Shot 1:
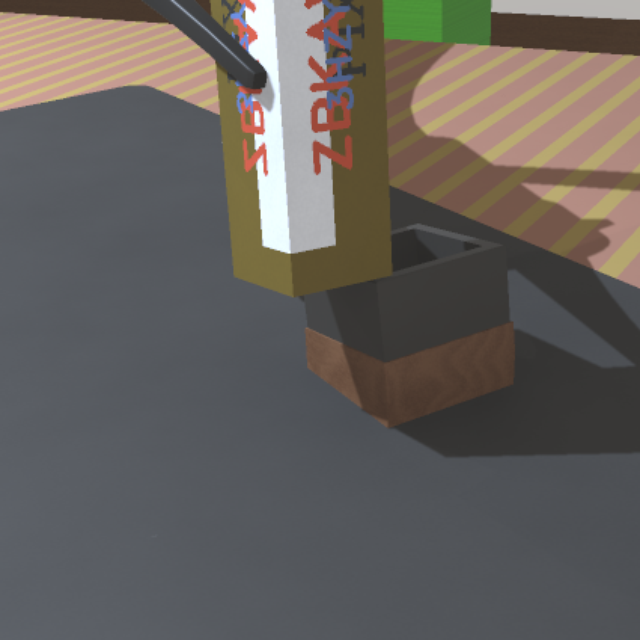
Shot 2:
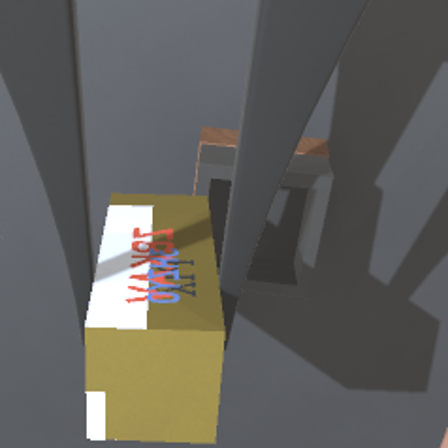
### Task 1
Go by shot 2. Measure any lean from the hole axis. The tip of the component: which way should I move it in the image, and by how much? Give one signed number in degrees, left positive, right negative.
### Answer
-4°
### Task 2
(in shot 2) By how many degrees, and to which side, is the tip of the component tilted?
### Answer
4° to the left
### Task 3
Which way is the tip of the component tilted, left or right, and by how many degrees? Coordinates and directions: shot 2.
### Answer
Left, 4 degrees
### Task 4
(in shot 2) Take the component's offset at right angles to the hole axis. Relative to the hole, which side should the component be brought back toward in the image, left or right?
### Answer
Right
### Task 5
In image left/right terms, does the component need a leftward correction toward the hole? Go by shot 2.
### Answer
No
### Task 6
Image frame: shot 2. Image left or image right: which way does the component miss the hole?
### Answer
Image left
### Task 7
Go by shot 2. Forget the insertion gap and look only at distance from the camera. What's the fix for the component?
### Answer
Move it toward the camera.
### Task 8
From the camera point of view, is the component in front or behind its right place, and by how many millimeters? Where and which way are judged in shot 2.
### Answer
Behind, 3.2 mm
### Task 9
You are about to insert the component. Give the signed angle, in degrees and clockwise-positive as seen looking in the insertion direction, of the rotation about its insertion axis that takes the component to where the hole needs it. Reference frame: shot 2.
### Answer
+3°
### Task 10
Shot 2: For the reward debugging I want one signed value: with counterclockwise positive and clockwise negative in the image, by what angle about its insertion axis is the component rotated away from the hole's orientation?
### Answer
3°
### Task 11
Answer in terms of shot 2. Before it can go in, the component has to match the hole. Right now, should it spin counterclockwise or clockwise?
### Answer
clockwise
